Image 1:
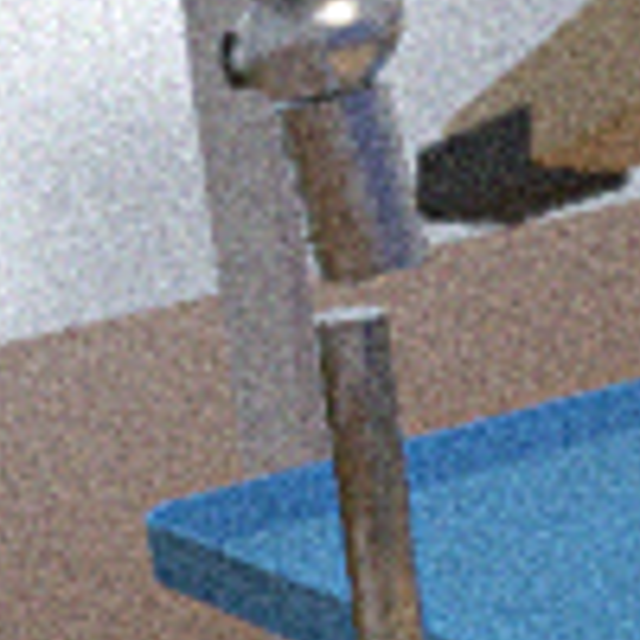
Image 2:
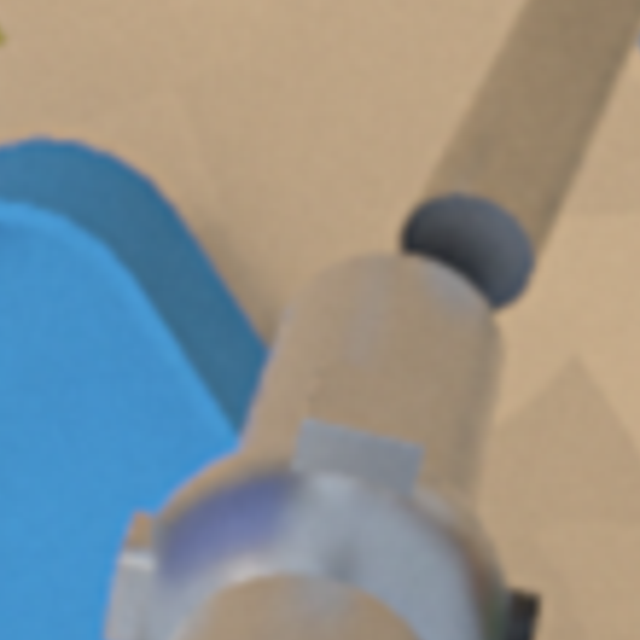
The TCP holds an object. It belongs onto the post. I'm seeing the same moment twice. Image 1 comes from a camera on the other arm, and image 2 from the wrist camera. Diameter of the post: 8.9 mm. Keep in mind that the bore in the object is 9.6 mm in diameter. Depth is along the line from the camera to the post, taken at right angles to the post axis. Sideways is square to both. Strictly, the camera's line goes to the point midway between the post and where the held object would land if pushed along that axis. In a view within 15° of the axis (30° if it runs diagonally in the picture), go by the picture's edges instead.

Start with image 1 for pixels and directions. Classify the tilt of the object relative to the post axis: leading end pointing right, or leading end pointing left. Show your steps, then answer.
Leading end at (375, 267)
30 mm back along its center line: (313, 27)
If it were straight, that would be at (345, 20)
The difference has a component of 33.1 px left
At about 8.4 px/mm, that's 33.1 / 8.4 = 3.9 mm
Its rear end leans asin(3.9 / 30) = 7° that way, so its leading end points right
=> Right
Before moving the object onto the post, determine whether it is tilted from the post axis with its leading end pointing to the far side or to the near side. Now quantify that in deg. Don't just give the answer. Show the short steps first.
If it were straight, the object would be seen about 80° from end-on
It's seen about 78° from end-on
Its rear end leans 80 - 78 = 2° to the near side, so its leading end points to the far side
=> Far side, 2°
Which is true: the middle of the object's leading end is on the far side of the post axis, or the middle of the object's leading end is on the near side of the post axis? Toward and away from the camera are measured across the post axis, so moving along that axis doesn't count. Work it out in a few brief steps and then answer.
Image 1: leading end at (375, 267), post at (350, 313)
Image 2: leading end at (392, 350), post at (466, 255)
Let g be the gap along the axis, d the offset away from image 1's camera, and s the offset to the right in image 1
s ≈ 3.6 mm
In image 1 it looks 5.2 mm out along the axis: 0.98 g + 0.18 d = 5.2
In image 2 it looks 7.4 mm out along the axis: 0.54 g + 0.78 d + 0.32 s = 7.4
Solving: g = 4.4 mm, d = 5.0 mm
=> Far side
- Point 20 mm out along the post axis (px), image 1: (330, 148)
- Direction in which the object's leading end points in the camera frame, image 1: [0.24, 0.92, 0.31]
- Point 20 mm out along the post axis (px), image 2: (381, 426)
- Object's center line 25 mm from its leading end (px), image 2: (331, 575)
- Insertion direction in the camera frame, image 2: [0.13, -0.47, 0.87]
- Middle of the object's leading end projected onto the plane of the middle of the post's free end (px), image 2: (411, 315)
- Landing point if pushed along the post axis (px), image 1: (379, 302)
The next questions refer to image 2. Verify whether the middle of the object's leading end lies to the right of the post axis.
No
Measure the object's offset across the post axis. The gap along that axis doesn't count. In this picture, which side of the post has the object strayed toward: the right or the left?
It has strayed toward the left.
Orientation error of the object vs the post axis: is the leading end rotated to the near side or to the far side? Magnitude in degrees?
Far side, 5°
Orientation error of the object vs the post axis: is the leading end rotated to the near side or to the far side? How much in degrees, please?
Far side, 5°
